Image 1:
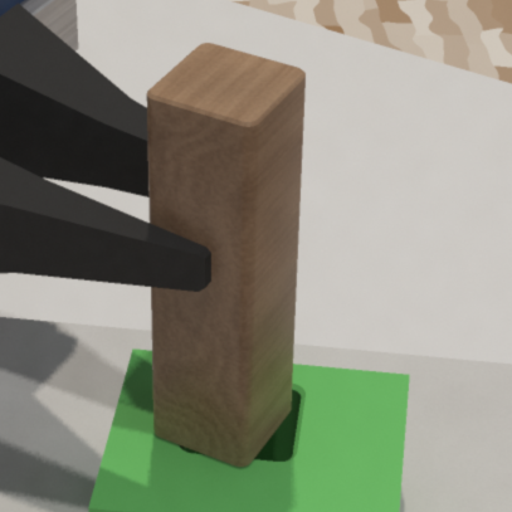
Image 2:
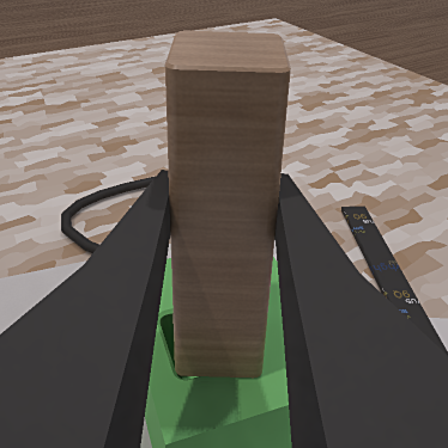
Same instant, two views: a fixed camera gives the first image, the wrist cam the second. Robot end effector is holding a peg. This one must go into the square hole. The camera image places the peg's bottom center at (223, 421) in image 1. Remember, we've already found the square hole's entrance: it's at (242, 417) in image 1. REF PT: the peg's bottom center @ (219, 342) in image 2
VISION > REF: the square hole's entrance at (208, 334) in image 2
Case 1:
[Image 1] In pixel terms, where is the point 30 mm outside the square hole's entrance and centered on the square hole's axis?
(245, 312)

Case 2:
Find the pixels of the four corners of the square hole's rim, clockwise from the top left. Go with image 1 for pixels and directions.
(196, 376), (302, 386), (291, 460), (180, 449)

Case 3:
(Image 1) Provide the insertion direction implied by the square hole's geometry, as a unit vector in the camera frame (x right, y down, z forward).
[-0.02, 0.79, 0.61]

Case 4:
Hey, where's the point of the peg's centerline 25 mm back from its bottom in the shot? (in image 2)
(221, 277)

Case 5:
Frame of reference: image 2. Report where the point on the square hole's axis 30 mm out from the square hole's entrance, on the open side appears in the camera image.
(209, 255)

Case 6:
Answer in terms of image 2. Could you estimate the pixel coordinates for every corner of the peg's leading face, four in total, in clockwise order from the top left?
(183, 312), (257, 314), (260, 377), (176, 375)

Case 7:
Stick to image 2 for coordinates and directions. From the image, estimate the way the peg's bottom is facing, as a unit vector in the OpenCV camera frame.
[-0.03, 0.87, 0.50]

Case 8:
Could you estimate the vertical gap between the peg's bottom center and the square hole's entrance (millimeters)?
0

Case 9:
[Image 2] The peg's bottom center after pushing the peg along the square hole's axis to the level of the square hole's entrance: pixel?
(219, 343)

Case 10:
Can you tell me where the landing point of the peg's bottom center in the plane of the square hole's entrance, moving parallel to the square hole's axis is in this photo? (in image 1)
(223, 421)

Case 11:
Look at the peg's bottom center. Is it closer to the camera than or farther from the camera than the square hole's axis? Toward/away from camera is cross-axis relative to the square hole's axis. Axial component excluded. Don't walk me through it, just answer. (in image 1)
Closer

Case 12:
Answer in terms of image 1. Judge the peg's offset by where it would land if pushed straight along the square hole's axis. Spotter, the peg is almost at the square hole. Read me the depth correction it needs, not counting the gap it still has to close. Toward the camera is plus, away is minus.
-2 mm

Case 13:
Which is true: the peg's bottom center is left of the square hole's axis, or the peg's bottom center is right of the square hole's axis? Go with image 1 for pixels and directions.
Left

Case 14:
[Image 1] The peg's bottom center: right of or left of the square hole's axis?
Left

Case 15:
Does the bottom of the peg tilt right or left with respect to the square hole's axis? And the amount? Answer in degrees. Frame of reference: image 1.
0°

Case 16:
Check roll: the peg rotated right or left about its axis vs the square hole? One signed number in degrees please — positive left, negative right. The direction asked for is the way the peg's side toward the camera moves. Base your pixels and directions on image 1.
21

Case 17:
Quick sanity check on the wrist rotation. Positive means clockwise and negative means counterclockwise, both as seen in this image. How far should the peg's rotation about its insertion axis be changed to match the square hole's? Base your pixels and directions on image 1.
-21°

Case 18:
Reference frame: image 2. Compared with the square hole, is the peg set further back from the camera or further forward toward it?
Further forward

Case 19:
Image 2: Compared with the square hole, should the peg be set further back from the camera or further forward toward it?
Further back
